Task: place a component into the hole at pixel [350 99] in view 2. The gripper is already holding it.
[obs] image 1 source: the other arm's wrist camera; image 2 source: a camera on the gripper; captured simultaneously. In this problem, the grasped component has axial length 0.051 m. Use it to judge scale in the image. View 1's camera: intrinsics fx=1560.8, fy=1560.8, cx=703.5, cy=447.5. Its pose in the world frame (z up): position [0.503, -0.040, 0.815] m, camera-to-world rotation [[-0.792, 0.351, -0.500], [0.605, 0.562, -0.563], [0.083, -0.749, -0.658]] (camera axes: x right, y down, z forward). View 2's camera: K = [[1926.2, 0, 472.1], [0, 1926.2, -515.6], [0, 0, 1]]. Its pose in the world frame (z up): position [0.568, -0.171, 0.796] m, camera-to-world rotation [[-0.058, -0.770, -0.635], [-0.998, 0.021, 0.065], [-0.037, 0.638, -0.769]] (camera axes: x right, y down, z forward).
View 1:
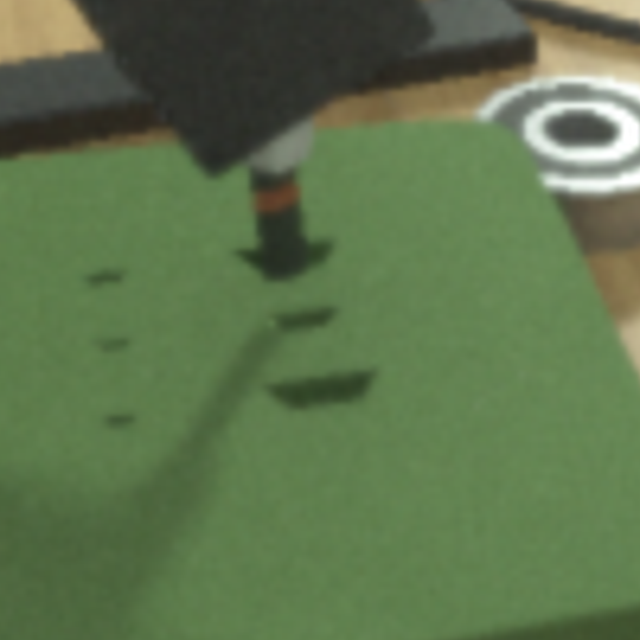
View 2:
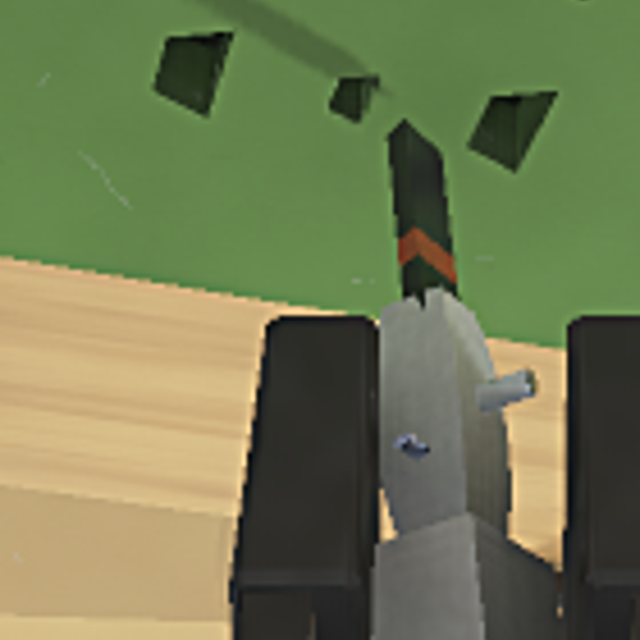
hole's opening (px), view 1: (305,320)
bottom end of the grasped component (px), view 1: (290,274)
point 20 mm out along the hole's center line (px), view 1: (285,133)
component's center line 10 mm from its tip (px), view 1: (277,176)
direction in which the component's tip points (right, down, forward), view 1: [-0.02, 0.84, 0.54]
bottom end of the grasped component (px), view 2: (410,139)
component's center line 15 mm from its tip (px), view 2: (434,367)
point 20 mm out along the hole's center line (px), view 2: (321,401)
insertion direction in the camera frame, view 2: [0.04, -0.64, 0.77]
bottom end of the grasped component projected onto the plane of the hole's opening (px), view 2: (413,105)
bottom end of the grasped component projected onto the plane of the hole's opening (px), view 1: (293,295)
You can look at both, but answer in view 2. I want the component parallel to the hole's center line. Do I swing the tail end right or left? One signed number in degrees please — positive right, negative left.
-9
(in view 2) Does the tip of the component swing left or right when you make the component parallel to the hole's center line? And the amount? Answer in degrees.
right, 9°
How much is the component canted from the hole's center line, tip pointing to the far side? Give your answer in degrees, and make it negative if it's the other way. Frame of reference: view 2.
-1
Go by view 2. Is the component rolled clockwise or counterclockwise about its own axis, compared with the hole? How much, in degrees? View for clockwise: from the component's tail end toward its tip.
counterclockwise, 42°
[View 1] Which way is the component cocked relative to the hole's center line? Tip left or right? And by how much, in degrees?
right, 1°
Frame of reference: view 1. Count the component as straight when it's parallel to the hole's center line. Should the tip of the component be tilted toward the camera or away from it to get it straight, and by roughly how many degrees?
Away from the camera, 9°
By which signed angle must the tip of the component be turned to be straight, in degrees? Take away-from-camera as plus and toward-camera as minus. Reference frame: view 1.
+9°
